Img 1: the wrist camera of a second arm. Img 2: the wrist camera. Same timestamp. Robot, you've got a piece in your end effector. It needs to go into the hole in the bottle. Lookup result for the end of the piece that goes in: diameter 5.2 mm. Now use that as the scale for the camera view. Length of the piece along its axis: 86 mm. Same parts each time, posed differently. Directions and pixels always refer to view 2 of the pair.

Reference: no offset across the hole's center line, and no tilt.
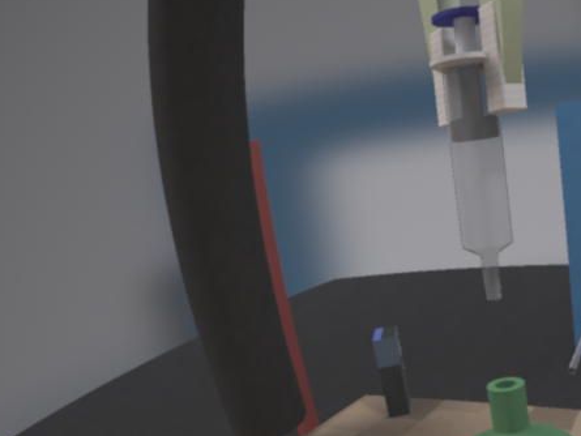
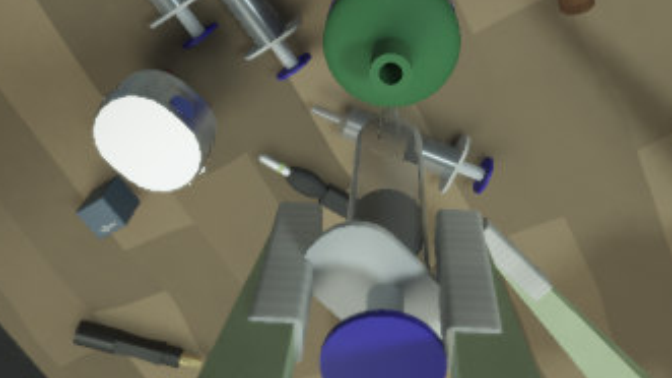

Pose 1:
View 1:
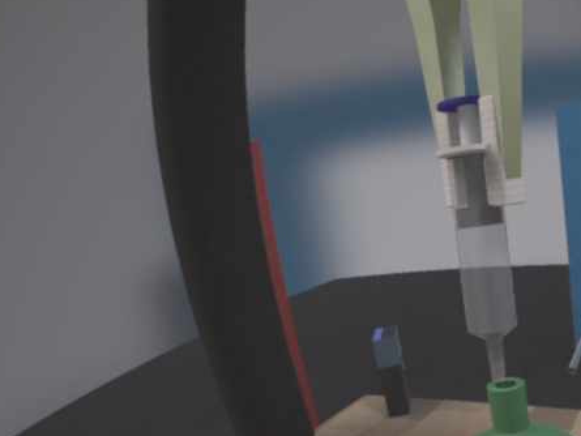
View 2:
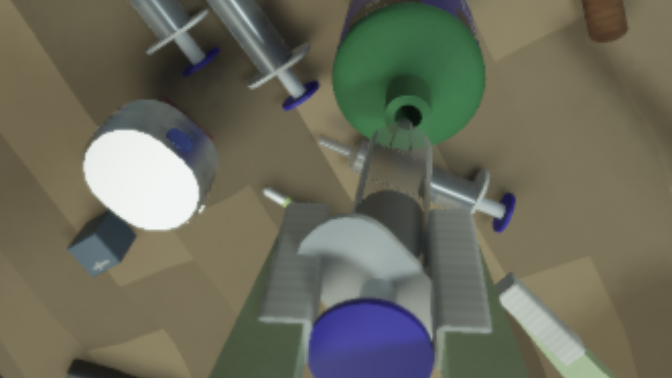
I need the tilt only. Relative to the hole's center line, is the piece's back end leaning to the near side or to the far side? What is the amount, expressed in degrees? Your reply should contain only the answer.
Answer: 2.4 degrees to the near side
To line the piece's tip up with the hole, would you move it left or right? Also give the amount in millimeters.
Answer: 1.1 mm right

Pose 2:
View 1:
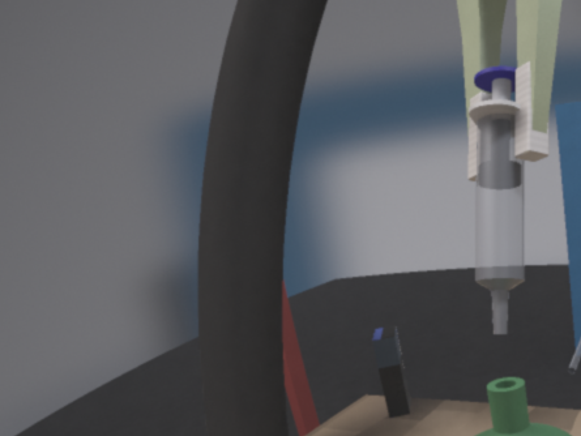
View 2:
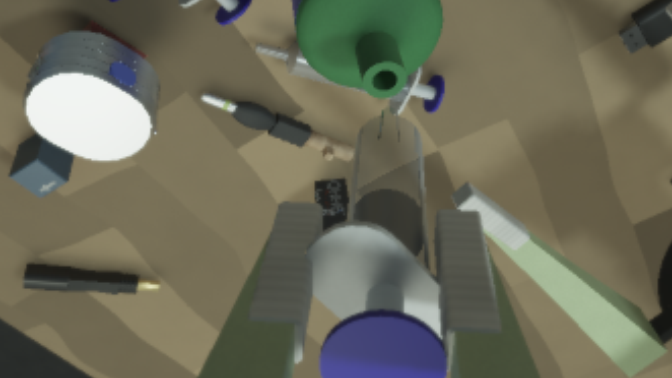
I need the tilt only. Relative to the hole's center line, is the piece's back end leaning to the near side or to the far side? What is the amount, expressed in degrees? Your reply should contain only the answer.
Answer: 17.3 degrees to the near side
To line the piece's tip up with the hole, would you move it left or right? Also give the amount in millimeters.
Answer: 1.0 mm right

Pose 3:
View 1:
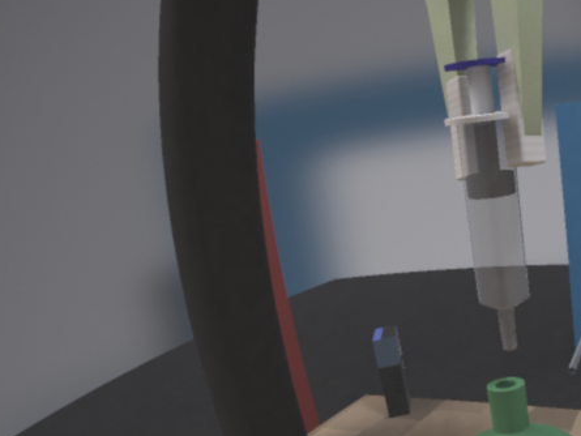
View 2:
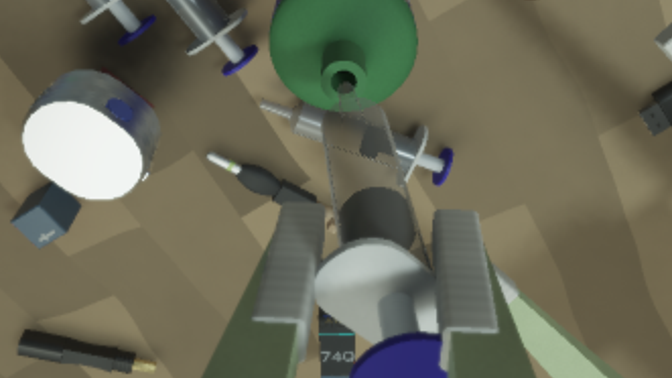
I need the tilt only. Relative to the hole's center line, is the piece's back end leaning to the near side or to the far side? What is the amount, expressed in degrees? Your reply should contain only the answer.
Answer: 4.2 degrees to the far side
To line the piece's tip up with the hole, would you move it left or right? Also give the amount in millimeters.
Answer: 0.6 mm left

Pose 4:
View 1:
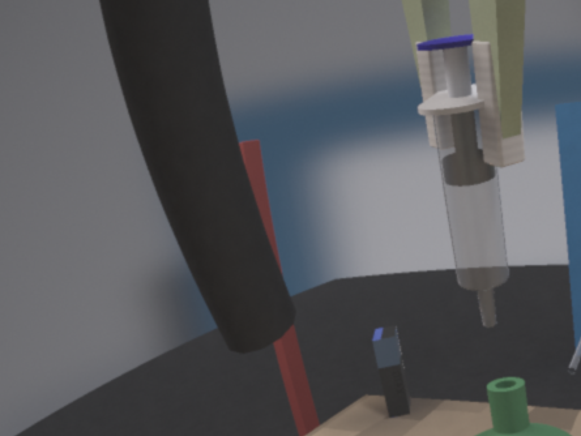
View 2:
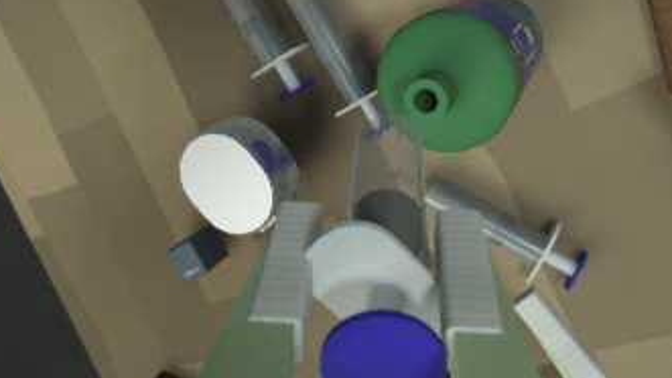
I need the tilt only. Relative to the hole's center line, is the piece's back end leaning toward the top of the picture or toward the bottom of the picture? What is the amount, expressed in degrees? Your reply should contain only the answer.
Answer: 10.9 degrees down
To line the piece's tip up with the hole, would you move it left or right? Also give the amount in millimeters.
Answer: 4.6 mm right
